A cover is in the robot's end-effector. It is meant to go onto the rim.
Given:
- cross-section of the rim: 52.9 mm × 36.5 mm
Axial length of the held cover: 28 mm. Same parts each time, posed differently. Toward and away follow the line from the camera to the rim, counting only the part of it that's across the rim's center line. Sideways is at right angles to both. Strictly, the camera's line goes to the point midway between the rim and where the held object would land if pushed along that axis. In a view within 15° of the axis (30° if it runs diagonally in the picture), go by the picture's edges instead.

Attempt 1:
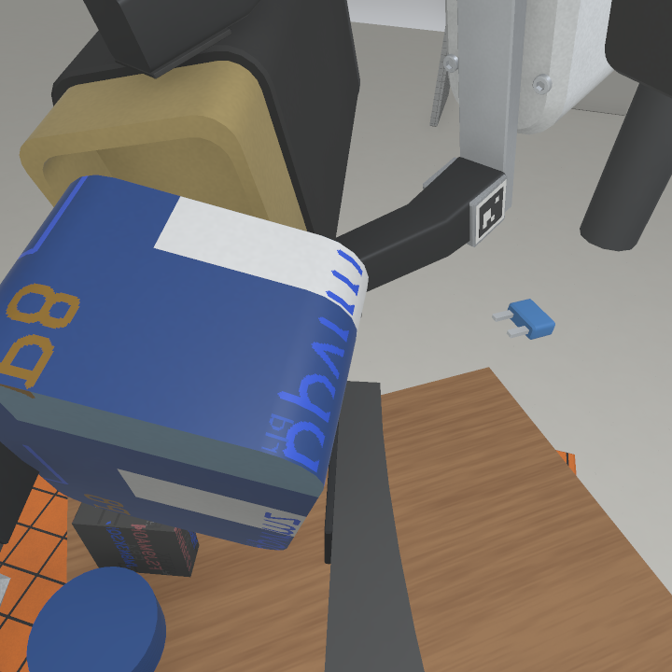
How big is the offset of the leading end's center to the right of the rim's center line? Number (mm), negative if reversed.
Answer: 9
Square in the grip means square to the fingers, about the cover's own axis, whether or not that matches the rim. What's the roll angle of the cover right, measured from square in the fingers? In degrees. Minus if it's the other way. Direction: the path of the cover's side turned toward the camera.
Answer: 10
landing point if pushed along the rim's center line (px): [240, 268]
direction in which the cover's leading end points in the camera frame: [0.20, -0.83, 0.52]
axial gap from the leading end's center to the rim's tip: 13 mm

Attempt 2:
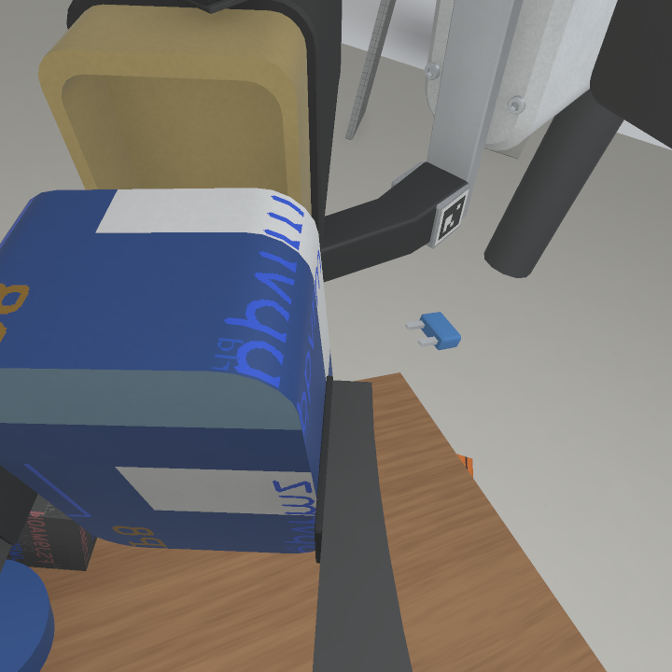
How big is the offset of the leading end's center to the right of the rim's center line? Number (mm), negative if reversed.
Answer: 7
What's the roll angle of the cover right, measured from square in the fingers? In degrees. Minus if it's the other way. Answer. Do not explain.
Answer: -4
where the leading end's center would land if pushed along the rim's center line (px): [227, 261]
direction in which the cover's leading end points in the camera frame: [0.05, -0.78, 0.62]
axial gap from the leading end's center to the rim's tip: 17 mm

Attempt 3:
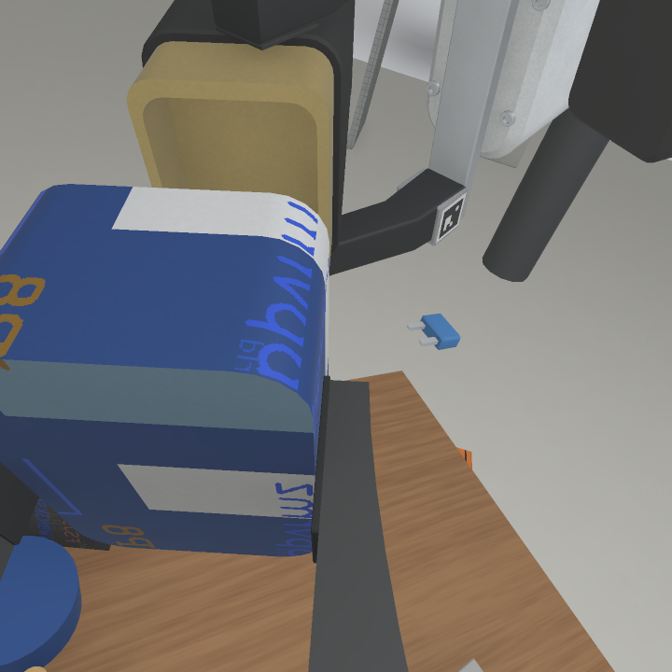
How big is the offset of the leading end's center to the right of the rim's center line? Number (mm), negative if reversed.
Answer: 0
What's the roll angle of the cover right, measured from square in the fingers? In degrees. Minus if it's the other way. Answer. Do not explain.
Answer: 0
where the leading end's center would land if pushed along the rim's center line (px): [242, 208]
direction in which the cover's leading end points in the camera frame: [0.05, -0.77, 0.63]
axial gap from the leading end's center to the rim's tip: 34 mm

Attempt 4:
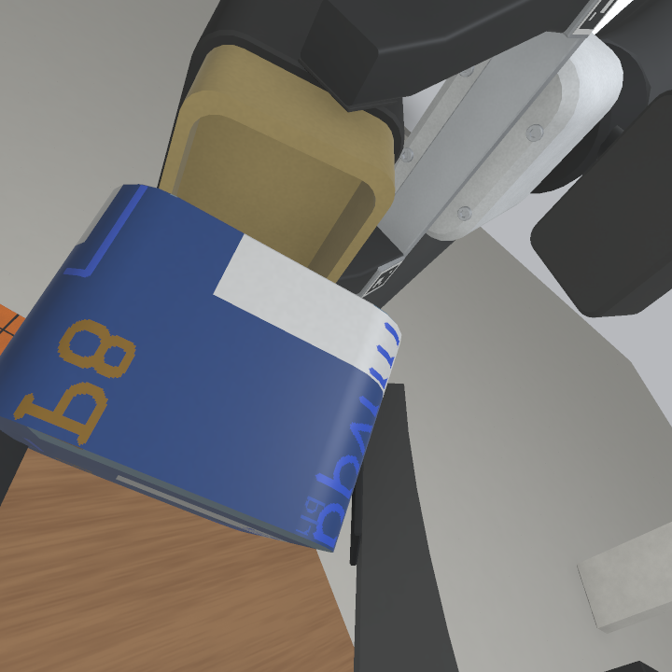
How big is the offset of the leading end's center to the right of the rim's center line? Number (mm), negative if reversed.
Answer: 0
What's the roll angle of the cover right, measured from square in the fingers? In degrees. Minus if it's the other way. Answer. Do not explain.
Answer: 25
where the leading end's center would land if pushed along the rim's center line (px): [247, 247]
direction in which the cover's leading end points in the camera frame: [0.32, -0.85, 0.41]
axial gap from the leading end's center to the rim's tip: 19 mm

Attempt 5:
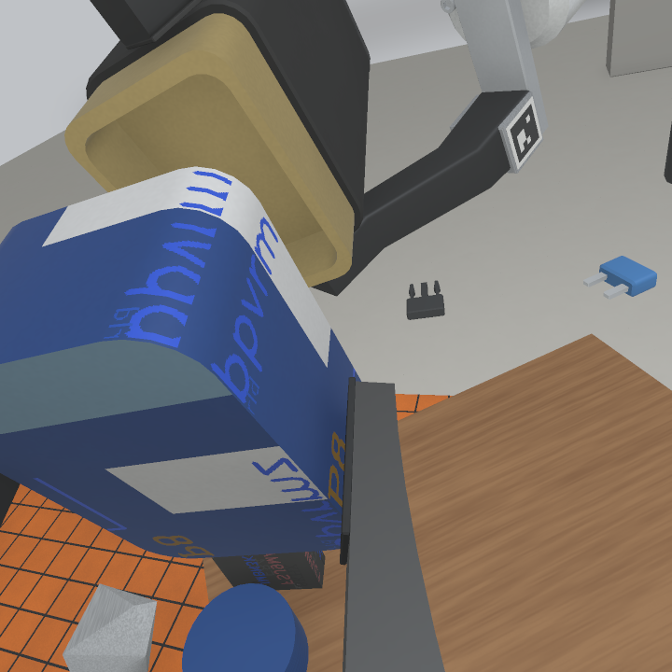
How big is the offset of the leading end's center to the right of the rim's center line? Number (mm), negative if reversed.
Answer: 4
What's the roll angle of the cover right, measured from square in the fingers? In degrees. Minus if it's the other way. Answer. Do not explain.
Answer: -21
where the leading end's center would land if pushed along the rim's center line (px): [239, 225]
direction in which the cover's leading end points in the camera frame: [0.06, -0.76, 0.64]
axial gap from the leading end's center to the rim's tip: 29 mm

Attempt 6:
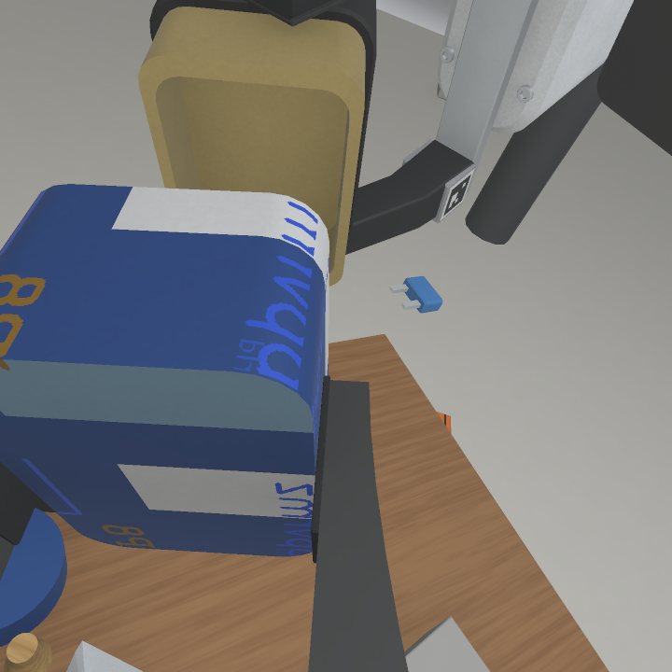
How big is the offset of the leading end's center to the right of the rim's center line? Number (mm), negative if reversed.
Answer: -4
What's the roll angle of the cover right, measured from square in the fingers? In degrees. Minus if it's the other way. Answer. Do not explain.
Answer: 0
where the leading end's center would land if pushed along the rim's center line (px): [234, 210]
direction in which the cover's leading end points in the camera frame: [0.05, -0.77, 0.63]
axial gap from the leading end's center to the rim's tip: 29 mm

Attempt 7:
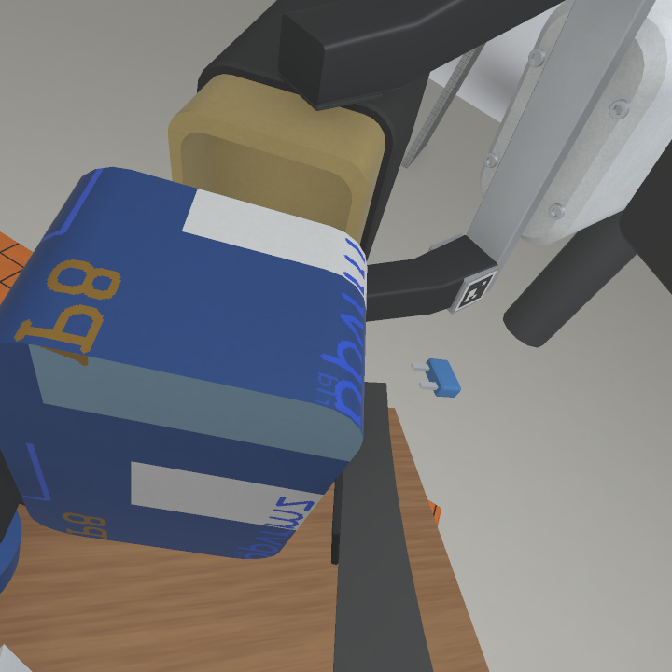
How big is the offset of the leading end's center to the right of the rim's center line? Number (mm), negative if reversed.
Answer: -1
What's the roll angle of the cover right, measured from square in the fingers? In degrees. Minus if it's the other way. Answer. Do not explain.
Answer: 17
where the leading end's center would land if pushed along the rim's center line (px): [260, 242]
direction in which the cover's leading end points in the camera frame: [0.05, -0.77, 0.63]
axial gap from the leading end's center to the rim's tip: 24 mm

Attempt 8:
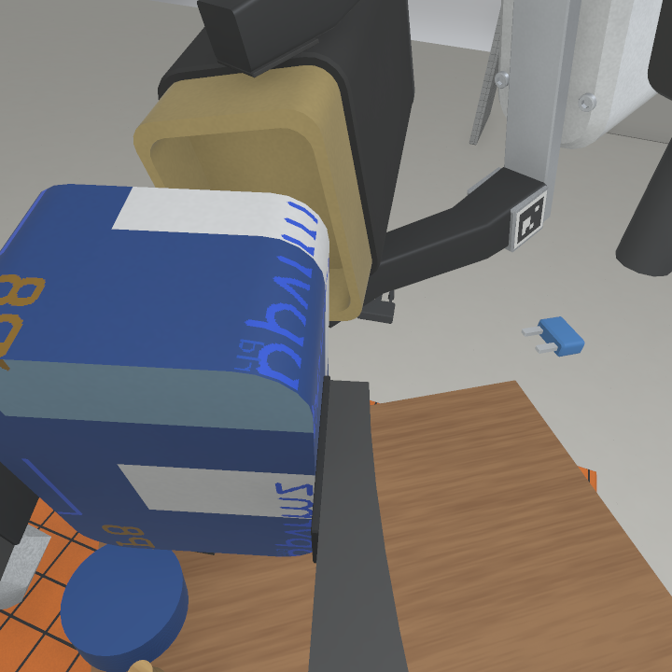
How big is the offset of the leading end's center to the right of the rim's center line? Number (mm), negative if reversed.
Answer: -2
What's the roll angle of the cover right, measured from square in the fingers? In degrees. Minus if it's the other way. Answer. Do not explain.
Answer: 0
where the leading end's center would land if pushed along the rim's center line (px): [256, 224]
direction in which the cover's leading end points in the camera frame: [0.05, -0.77, 0.63]
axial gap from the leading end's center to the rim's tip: 28 mm
